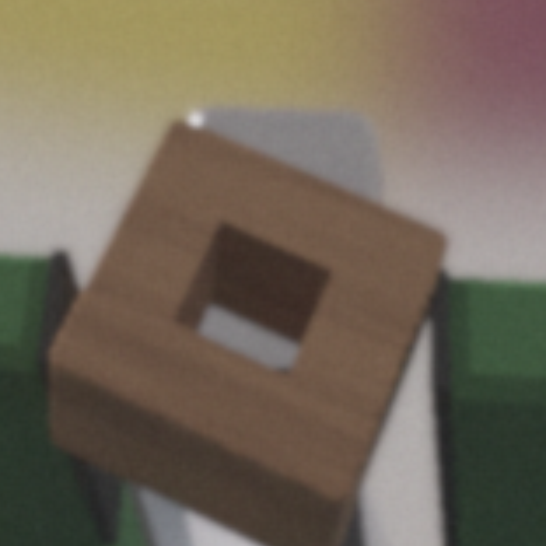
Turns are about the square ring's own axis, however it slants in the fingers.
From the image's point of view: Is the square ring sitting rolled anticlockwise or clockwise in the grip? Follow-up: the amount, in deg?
19° clockwise
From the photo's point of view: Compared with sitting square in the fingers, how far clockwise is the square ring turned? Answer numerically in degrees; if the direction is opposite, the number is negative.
19
